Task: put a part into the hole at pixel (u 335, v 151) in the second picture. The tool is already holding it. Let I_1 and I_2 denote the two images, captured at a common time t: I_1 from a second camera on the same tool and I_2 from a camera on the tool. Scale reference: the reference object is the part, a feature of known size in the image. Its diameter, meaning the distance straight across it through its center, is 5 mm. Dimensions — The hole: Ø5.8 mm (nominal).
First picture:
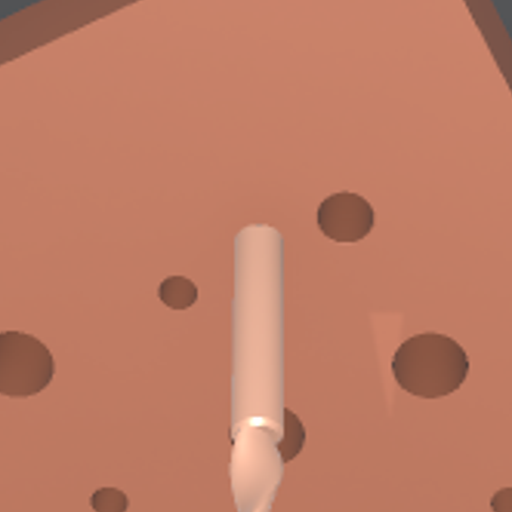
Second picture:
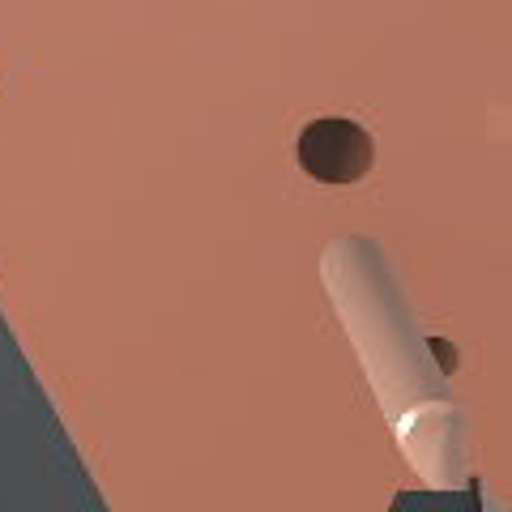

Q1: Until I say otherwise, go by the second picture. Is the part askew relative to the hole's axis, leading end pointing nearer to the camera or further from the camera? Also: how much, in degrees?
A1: 8° further
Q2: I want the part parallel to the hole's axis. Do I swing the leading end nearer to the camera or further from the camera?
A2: nearer
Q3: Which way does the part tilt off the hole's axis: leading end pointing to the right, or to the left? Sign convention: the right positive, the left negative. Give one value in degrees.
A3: -20
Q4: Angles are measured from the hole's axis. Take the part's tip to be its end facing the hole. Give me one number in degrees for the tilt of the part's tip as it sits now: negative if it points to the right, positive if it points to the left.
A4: +20°
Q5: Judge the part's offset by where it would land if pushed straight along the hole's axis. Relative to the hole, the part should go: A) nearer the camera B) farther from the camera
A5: A
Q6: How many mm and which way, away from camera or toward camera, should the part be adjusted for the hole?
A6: 8.4 mm toward the camera.
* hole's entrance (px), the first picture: (345, 218)
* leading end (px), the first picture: (259, 237)
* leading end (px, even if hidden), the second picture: (349, 259)
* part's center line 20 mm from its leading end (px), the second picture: (413, 393)
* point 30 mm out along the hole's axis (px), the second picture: (268, 371)
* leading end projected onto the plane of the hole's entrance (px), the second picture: (351, 253)
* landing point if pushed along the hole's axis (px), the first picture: (259, 233)
